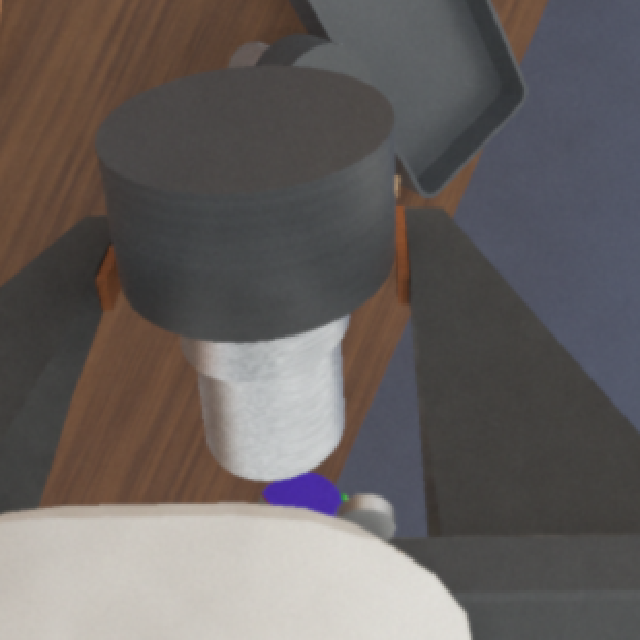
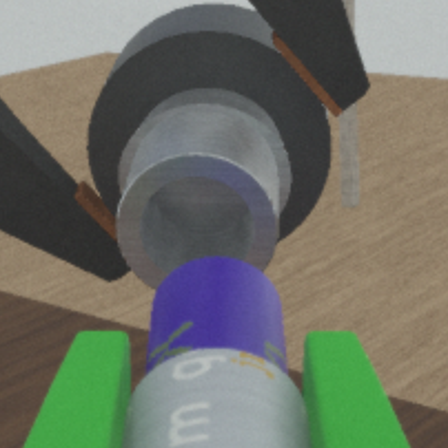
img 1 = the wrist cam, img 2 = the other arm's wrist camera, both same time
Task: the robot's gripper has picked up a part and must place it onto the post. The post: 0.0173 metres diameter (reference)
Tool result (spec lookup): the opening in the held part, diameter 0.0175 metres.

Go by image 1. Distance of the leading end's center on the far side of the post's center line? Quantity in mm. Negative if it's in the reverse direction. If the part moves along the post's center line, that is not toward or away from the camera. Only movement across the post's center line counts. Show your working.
Image 1: leading end at (275, 423), post at (299, 510)
Image 2: leading end at (196, 229), post at (216, 314)
Let g be the gap along the axis, d the offset away from image 1's camera, and s the offset to the right in image 1
s ≈ -2.8 mm
In image 1 it looks 14.4 mm out along the axis: 0.58 g + 0.81 d + 0.01 s = 14.4
In image 2 it looks 12.9 mm out along the axis: 0.5 g - 0.75 d + 0.44 s = 12.9
Solving: g = 26.5 mm, d = -1.2 mm
=> -1.2

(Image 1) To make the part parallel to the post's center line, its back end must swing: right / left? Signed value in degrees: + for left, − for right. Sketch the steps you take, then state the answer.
Leading end at (275, 423)
50 mm back along its center line: (253, 183)
If it were straight, that would be at (251, 195)
The difference has a component of 3.1 px right
At about 6.49 px/mm, that's 3.1 / 6.49 = 0.5 mm
Its back end leans asin(0.5 / 50) = 1° that way, so its leading end points left
=> 1

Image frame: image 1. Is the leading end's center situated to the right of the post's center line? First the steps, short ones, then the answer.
Leading end at (275, 423), post at (299, 510)
Gap along the axis ≈ 26.5 mm
Pushed straight on, it lands at (285, 518)
Its miss has a component of 14.3 px left
Scale that way ≈ 5.11 px/mm
Offset = 14.3 / 5.11 = 2.8 mm
=> No

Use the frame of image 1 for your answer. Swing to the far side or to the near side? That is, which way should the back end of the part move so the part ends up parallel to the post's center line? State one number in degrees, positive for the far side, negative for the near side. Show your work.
If it were straight, the part would be seen about 41° from end-on
It's seen about 45° from end-on
Its back end leans 45 - 41 = 4° to the far side, so its leading end points to the near side
=> -4

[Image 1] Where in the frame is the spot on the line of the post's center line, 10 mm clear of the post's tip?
(296, 476)

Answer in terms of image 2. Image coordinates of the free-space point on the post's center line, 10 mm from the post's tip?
(216, 278)

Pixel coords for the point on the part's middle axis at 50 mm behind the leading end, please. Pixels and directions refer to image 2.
(212, 129)

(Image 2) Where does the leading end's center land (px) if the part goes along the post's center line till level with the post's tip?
(193, 317)

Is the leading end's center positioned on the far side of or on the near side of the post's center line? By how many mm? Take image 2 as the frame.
Far side, 0.4 mm
